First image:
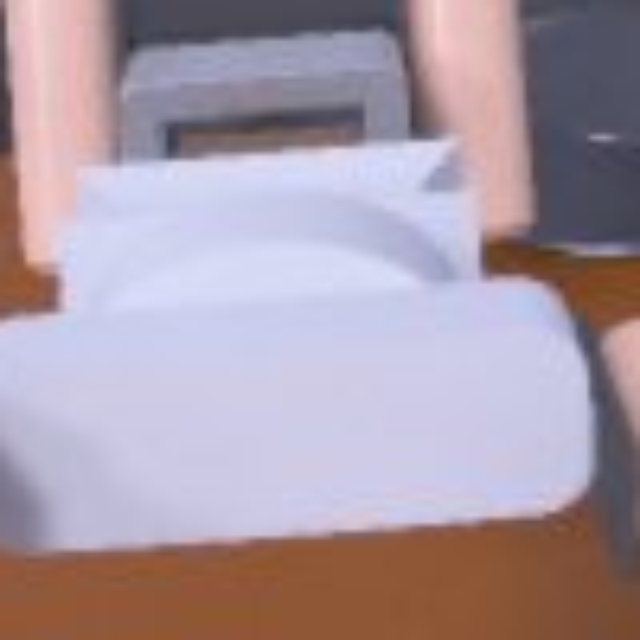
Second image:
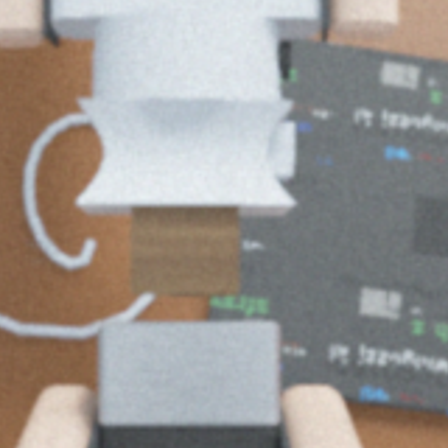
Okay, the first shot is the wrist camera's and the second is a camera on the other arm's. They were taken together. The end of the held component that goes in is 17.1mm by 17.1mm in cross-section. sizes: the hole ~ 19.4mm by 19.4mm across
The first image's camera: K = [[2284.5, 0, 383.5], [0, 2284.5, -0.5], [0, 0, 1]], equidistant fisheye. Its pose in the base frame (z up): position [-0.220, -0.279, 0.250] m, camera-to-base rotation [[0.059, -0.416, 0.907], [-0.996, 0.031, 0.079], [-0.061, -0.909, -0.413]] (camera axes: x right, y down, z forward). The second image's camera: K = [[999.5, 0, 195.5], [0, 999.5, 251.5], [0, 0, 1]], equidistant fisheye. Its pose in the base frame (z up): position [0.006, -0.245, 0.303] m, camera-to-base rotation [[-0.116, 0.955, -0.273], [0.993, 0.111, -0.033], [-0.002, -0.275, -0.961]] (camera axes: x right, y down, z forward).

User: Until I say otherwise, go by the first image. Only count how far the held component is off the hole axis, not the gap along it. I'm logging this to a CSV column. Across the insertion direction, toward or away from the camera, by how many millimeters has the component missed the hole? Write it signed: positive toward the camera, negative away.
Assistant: 1.1
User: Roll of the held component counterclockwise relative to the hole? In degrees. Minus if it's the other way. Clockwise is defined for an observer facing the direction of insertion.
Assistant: 0
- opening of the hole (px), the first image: (272, 213)
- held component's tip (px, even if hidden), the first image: (278, 216)
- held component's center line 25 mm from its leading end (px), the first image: (276, 300)
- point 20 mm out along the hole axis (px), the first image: (271, 278)
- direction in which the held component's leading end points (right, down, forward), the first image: [-0.04, -0.19, 0.98]
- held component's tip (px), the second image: (185, 296)
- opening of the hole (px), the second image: (189, 322)
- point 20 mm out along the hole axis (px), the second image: (189, 202)
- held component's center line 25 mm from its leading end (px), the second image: (186, 146)
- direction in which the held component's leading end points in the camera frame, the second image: [0.00, 1.00, -0.05]
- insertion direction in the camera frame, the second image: [0.00, 1.00, -0.05]
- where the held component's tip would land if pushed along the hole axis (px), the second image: (185, 322)
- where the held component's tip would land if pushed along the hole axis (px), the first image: (278, 203)
